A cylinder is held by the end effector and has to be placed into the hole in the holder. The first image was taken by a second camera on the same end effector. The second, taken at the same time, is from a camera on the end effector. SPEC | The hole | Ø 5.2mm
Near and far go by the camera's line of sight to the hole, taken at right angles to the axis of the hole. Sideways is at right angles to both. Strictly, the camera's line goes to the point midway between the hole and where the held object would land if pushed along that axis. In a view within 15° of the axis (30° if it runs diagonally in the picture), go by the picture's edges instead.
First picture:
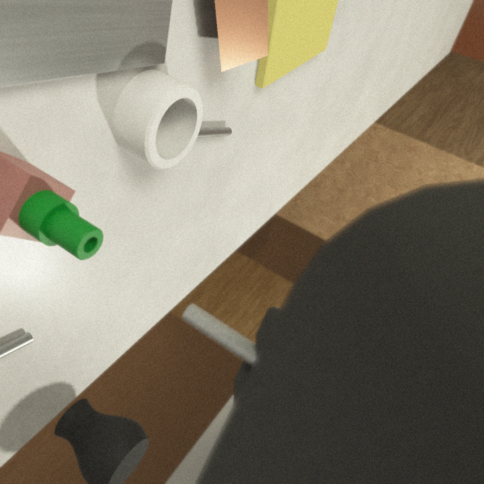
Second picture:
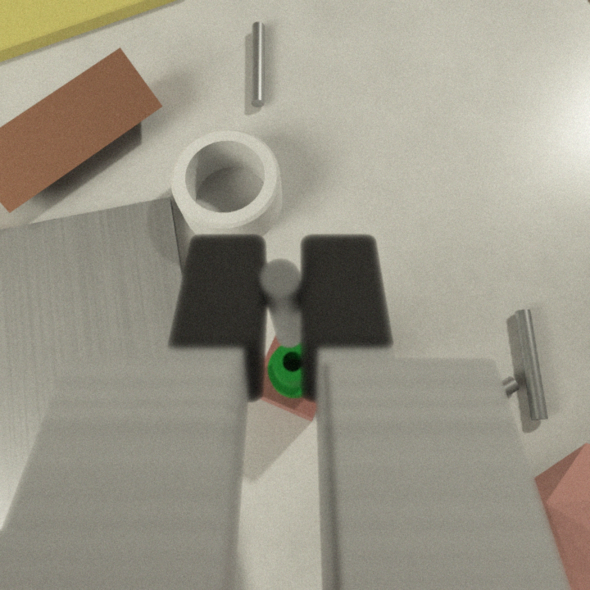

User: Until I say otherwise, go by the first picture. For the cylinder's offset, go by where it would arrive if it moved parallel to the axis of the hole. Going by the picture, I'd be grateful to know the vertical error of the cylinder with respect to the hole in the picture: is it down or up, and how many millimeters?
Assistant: Down, 0.7 mm
